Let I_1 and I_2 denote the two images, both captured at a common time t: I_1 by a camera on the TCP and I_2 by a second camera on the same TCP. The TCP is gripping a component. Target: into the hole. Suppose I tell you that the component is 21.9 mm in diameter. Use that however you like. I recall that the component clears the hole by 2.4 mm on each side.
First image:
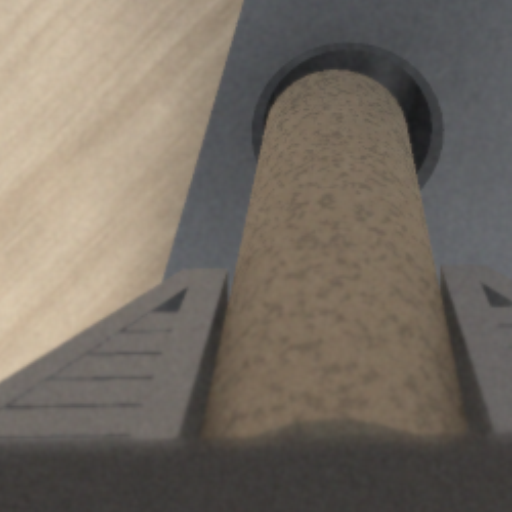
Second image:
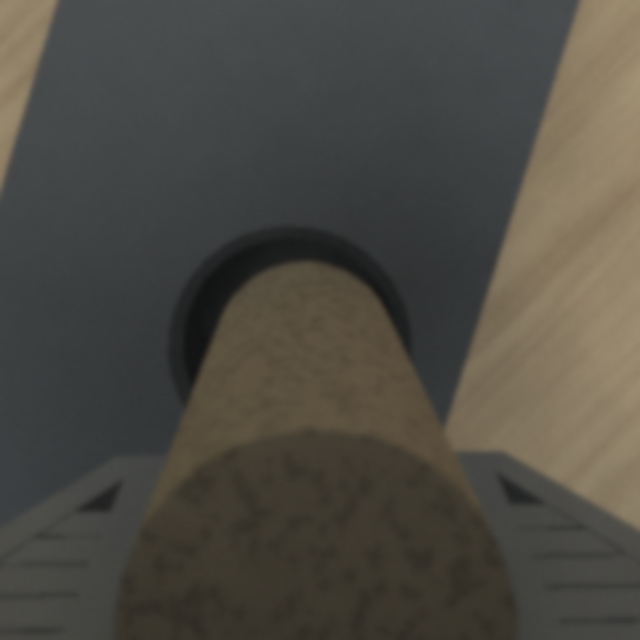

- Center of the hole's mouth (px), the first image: (347, 134)
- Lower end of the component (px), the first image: (336, 137)
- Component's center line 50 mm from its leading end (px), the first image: (335, 344)
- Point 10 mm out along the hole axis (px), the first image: (349, 161)
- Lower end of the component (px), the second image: (304, 352)
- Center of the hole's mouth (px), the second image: (290, 347)
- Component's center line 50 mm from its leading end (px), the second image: (310, 490)
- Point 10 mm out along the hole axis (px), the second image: (288, 366)
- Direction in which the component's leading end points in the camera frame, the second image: [-0.02, -0.02, 1.00]
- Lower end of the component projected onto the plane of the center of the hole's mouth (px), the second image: (304, 349)
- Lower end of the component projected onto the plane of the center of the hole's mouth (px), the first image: (336, 133)

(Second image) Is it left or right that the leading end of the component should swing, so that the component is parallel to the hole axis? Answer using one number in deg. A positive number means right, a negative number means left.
+1

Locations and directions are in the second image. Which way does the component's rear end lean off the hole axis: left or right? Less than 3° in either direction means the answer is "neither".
neither

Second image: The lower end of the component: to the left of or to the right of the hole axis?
Right

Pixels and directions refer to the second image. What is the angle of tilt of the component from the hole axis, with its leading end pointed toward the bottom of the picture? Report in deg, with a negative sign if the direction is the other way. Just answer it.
+1

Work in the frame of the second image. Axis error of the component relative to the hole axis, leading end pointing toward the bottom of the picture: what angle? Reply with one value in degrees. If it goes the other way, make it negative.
+1

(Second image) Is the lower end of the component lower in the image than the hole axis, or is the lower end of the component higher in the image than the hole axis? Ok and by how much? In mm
0 mm
